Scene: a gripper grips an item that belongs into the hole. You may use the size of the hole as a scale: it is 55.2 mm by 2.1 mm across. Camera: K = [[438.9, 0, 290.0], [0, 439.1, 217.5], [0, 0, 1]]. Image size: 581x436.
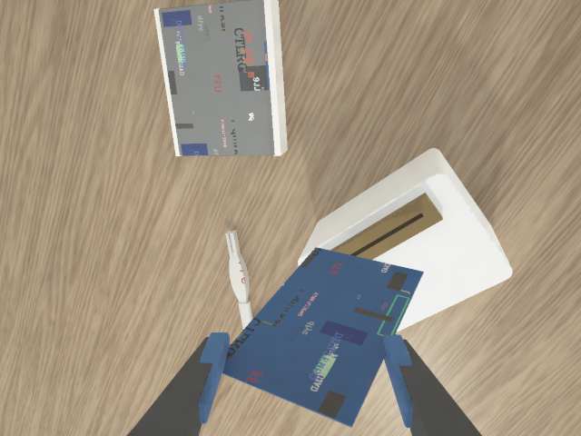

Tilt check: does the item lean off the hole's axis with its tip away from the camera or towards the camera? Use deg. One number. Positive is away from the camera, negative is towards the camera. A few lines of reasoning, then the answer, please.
Tip at [366, 259]
50 mm back along its center line: [321, 325]
If it were straight, that would be at [355, 317]
The difference has a component of 19.6 px away from the camera
At about 2.2 px/mm, that's 19.6 / 2.2 = 8.9 mm
Its tail end leans asin(8.9 / 50) = 10° that way, so its tip points towards the camera
So: -10

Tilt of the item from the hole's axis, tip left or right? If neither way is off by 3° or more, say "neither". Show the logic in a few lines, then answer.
Tip at [366, 259]
50 mm back along its center line: [321, 325]
If it were straight, that would be at [355, 317]
The difference has a component of 32.3 px left
At about 2.64 px/mm, that's 32.3 / 2.64 = 12.2 mm
Its tail end leans asin(12.2 / 50) = 14° that way, so its tip points right
So: right

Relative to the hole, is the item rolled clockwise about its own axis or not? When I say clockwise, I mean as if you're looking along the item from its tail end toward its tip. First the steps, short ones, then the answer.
Across its tip, its midline runs from [318, 248] to [420, 271]
Matched to the hole, that would run from [328, 275] to [411, 239]
So it's rolled about 37° clockwise
So: yes

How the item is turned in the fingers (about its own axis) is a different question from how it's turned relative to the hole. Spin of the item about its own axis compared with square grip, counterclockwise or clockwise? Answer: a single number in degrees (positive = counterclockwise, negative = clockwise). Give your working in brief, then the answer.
Across its tip, its midline runs from [318, 248] to [420, 271]
Square in the fingers, that would run from [318, 245] to [420, 274]
So it's rolled about 4° counterclockwise
So: 4

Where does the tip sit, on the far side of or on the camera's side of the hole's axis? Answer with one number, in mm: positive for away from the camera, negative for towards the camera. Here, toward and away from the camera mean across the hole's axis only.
4.0

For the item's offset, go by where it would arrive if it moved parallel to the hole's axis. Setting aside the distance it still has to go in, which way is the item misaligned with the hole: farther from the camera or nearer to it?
Farther
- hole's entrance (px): [373, 243]
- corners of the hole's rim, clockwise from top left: [328, 267], [420, 213], [423, 216], [331, 270]
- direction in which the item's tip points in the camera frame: [0.48, -0.45, 0.75]
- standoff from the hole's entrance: 11.0 mm
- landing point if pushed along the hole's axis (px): [368, 249]
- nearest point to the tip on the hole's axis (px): [372, 252]
